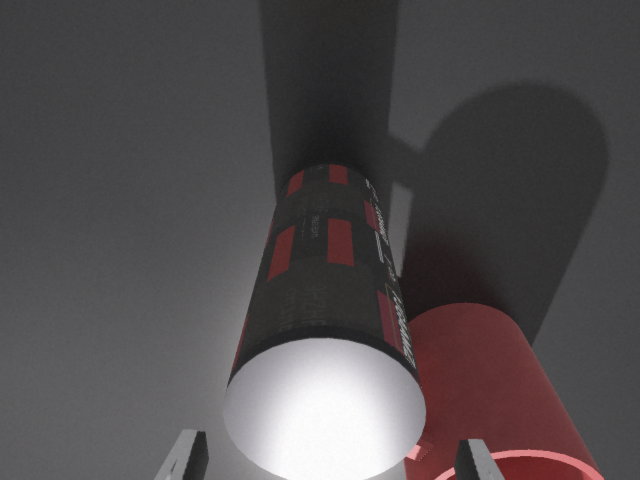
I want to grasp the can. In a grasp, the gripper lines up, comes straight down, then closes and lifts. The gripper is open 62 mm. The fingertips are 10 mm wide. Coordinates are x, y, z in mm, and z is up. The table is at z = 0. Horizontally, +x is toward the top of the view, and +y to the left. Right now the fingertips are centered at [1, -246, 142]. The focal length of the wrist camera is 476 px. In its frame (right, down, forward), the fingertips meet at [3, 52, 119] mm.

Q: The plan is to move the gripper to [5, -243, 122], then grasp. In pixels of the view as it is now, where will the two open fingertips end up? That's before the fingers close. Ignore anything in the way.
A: [213, 379] and [432, 386]

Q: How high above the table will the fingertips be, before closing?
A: 122 mm

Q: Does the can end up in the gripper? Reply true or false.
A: true

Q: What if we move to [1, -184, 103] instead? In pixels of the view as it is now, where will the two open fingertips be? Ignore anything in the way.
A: [44, 342] and [234, 347]

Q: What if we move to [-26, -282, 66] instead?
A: [343, 338] and [493, 343]

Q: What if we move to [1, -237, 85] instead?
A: [221, 310] and [394, 315]
